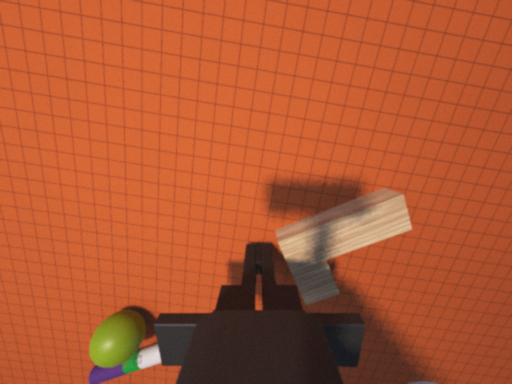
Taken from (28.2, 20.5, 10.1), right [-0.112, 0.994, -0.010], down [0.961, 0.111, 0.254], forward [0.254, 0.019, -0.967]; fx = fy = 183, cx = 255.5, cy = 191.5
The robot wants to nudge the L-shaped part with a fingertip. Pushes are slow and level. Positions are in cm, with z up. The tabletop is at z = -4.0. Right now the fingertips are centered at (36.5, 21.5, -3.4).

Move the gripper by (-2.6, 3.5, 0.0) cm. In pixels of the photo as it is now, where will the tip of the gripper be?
(305, 224)

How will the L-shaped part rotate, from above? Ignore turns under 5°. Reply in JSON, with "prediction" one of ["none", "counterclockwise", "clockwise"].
{"prediction": "clockwise"}

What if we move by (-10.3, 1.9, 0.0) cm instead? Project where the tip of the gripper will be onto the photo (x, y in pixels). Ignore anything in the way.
(303, 119)

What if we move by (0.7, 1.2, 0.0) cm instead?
(271, 256)

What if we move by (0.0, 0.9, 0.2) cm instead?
(269, 250)

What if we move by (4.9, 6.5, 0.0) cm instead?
(323, 303)
